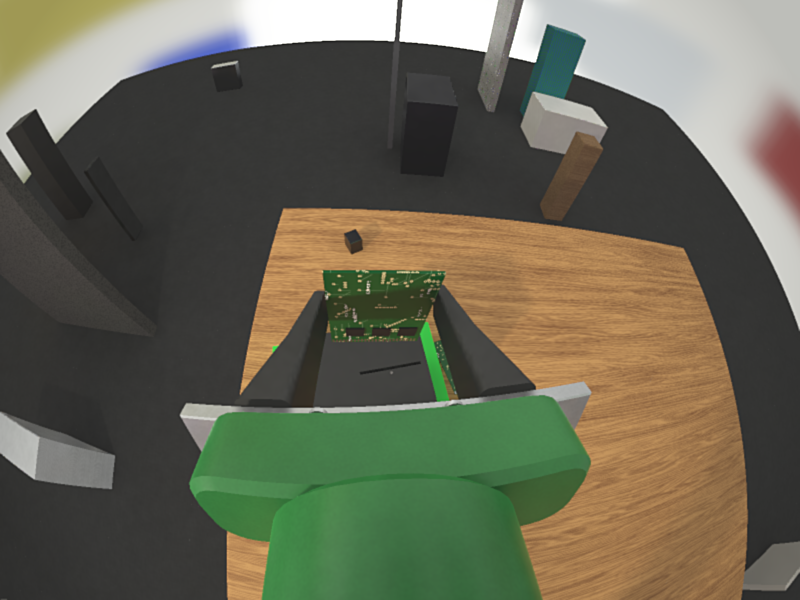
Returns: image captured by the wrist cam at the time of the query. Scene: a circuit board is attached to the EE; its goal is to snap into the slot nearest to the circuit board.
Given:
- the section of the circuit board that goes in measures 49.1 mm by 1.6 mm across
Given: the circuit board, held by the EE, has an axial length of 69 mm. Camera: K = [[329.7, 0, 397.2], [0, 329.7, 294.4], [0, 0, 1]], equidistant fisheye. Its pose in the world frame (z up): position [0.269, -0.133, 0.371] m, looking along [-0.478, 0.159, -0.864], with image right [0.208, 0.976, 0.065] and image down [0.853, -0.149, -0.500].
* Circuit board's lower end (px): x=374, y=340
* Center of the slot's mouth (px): x=390, y=368
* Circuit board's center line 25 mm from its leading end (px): x=377, y=321
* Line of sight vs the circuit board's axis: 23°
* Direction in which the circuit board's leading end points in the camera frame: [-0.12, 0.51, 0.85]
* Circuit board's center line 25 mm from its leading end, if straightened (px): x=374, y=321
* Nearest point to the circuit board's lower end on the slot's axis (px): x=396, y=328
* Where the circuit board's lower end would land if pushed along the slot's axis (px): x=374, y=377
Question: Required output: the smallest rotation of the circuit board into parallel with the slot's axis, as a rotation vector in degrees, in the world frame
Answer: [3, 0, 0]
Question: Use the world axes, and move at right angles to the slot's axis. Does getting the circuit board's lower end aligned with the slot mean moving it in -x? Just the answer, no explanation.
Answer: Yes
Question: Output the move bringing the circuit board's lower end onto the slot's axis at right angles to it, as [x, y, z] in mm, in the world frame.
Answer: [-5.3, 14.0, 0.0]
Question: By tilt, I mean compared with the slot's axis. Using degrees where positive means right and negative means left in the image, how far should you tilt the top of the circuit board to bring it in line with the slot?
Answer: -3°
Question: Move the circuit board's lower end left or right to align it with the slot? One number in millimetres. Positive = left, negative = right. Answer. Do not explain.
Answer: -12
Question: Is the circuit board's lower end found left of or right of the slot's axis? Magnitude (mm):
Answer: Left, 12 mm
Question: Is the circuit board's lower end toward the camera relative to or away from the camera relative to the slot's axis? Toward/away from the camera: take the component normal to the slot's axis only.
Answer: Toward
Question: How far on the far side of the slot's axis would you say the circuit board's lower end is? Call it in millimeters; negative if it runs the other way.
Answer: -9
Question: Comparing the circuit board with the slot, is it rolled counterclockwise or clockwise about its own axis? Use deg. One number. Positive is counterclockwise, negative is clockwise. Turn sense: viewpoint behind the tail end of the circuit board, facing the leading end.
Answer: -8
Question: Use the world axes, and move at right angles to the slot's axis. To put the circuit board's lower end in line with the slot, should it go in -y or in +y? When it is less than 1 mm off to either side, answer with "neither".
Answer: +y
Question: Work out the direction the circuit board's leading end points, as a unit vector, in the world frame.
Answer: [0.00, -0.06, -1.00]
